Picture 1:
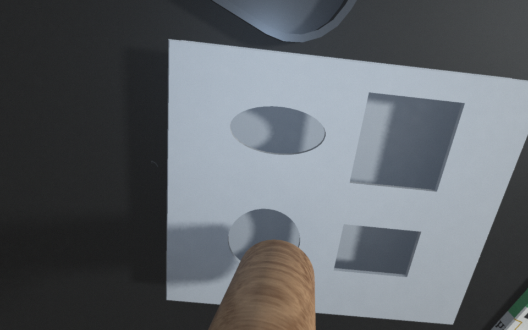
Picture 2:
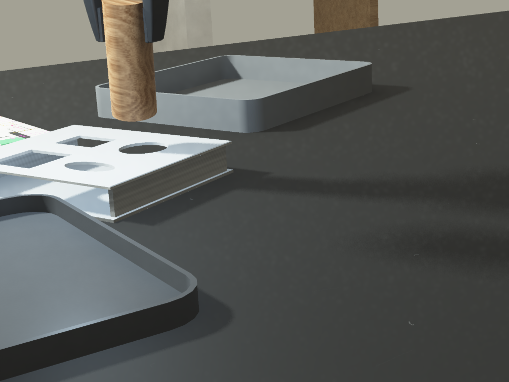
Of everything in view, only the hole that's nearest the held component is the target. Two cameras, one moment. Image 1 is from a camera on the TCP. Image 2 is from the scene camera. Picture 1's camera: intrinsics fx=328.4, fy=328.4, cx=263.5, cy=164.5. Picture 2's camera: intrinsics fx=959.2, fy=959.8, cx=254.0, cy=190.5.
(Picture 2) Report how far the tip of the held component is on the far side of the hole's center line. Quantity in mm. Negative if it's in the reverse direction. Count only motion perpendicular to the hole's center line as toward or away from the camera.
2.4
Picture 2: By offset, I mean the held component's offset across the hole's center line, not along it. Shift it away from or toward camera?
Toward
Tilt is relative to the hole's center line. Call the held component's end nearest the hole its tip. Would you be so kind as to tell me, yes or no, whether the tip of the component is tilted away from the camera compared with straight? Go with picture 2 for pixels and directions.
Yes
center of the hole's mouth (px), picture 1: [264, 241]
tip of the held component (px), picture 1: [275, 275]
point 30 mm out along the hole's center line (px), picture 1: [264, 295]
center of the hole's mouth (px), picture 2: [143, 147]
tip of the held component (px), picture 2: [134, 112]
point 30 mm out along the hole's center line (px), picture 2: [138, 96]
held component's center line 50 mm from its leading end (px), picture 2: [128, 28]
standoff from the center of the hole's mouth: 20.7 mm
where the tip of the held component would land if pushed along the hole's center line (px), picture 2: [137, 147]
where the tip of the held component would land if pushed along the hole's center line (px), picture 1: [274, 241]
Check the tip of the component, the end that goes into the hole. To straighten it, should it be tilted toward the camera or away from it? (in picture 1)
Toward the camera
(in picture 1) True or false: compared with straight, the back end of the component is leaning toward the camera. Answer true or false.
true
